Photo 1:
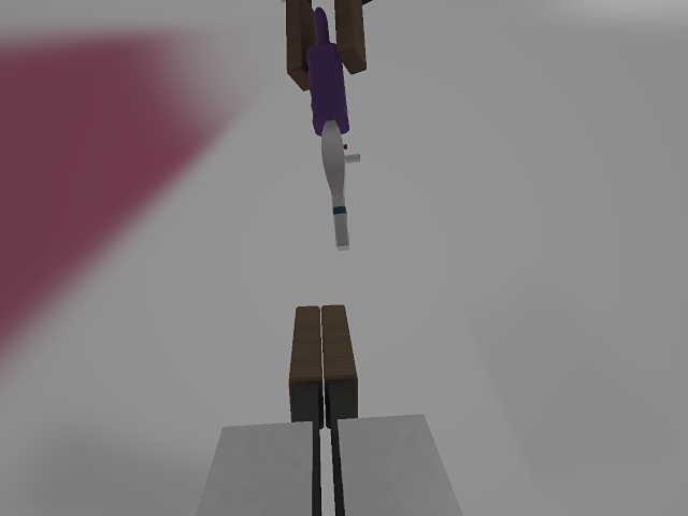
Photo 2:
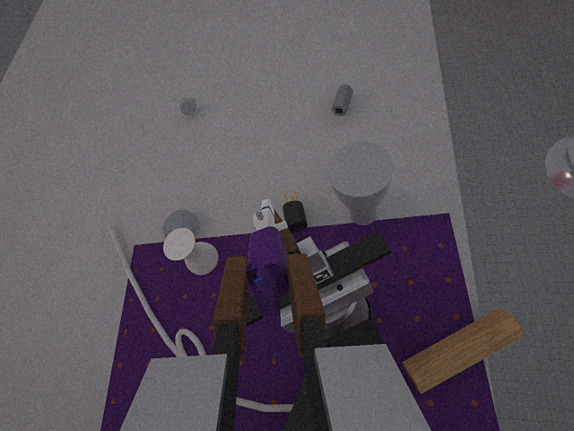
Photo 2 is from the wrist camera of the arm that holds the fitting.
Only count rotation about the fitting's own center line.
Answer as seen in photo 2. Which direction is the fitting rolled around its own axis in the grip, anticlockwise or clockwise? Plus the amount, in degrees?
20° anticlockwise
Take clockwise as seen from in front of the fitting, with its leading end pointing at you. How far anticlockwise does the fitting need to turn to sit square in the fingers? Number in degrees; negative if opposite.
+20
